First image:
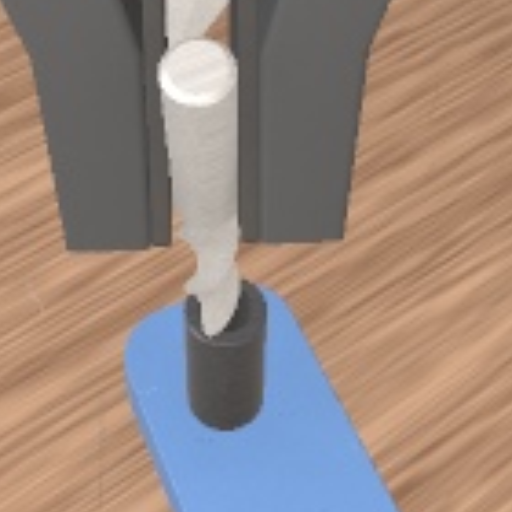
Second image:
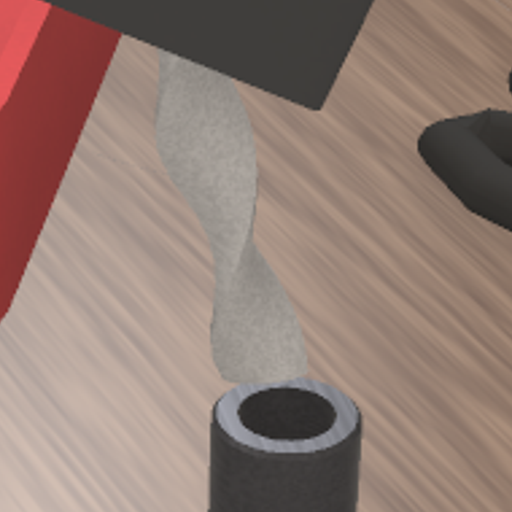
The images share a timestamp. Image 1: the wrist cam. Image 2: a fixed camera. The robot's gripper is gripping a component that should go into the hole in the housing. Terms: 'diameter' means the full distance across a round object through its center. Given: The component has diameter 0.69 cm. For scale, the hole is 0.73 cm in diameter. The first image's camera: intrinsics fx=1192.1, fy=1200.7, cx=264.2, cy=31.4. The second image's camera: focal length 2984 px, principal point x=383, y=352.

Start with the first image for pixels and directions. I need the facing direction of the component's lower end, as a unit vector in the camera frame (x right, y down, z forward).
[-0.01, 0.53, 0.85]

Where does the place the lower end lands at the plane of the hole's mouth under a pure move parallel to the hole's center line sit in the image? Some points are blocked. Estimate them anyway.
x=213, y=321

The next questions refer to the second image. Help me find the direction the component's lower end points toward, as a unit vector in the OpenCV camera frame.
[0.20, 0.85, 0.48]

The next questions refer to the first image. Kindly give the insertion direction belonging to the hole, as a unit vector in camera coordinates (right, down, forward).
[-0.02, 0.73, 0.68]

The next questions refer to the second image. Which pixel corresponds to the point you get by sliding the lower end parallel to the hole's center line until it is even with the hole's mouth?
x=263, y=399

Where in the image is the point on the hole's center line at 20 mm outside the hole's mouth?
x=298, y=176

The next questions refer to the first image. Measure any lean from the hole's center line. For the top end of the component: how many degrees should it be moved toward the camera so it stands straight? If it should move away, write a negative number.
-15°

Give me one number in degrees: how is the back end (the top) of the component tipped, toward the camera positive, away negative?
+15°

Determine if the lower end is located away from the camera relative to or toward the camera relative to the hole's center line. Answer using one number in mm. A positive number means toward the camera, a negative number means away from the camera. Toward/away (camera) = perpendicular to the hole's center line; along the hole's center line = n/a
2.0

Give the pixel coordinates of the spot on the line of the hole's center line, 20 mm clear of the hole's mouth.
x=225, y=215

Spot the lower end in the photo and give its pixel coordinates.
x=213, y=311

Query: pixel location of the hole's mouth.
x=225, y=308

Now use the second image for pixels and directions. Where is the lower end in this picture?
x=264, y=373

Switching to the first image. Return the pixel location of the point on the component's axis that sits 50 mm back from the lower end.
x=202, y=137

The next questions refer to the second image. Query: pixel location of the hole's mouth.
x=287, y=413

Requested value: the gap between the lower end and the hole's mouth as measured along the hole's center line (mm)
2.3 mm

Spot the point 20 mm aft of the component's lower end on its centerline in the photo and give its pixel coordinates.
x=203, y=133

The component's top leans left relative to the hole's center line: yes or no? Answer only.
Yes
